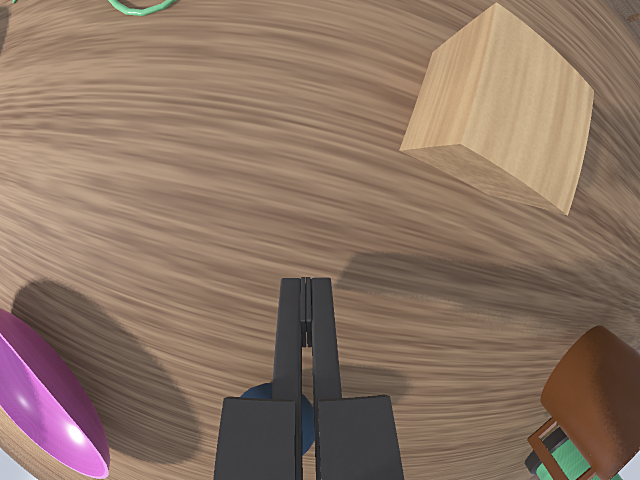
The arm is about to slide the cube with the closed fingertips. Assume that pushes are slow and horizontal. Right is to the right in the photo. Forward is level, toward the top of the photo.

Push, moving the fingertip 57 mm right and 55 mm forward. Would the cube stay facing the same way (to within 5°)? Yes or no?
Yes

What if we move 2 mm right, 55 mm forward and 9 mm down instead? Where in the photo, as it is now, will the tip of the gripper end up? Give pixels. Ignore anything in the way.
(311, 133)

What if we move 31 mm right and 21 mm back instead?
(384, 335)
